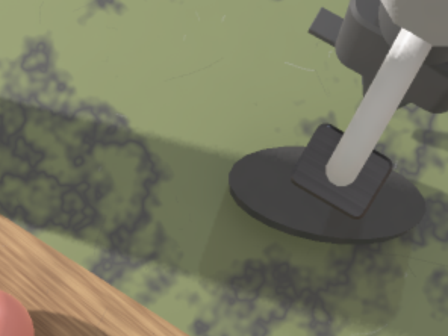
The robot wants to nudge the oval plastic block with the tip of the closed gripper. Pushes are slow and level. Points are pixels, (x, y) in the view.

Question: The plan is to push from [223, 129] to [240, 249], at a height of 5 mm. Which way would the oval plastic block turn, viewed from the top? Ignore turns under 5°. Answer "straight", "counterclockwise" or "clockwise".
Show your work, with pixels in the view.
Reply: In the view, it goes mostly down.
The center of mass is at [324, 196].
The push's line passes left of the center of mass.
Pushing down, left of the center of mass, turns it counterclockwise.
Answer: counterclockwise
